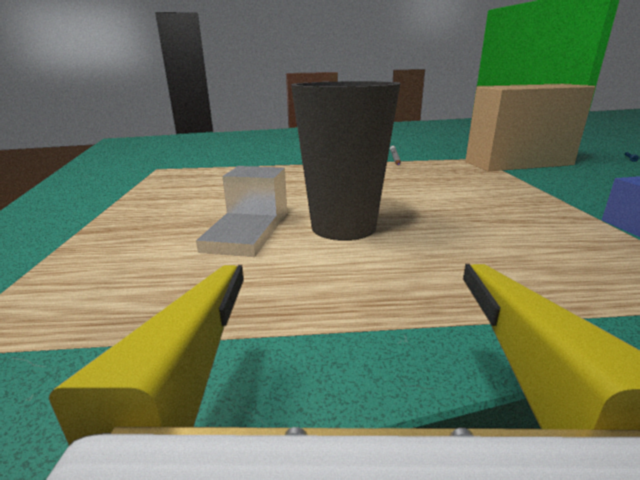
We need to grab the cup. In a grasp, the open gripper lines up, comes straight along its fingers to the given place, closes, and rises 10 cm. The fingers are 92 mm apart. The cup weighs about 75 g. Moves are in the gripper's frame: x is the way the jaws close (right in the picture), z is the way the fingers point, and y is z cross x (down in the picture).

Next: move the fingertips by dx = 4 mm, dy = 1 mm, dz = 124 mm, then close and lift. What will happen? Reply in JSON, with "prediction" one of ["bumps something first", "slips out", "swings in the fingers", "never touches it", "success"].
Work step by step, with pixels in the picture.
Open fingertips: (283, 186) and (412, 185)
Their height above the table: 43 mm
Way in: clear.
The fingers overlap it by 5 mm from their tips.
They meet a corner or a slope.
That's too steep for friction to hold.
Answer: {"prediction": "slips out"}

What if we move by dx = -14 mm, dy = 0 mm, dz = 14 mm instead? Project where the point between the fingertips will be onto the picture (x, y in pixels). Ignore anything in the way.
(320, 255)
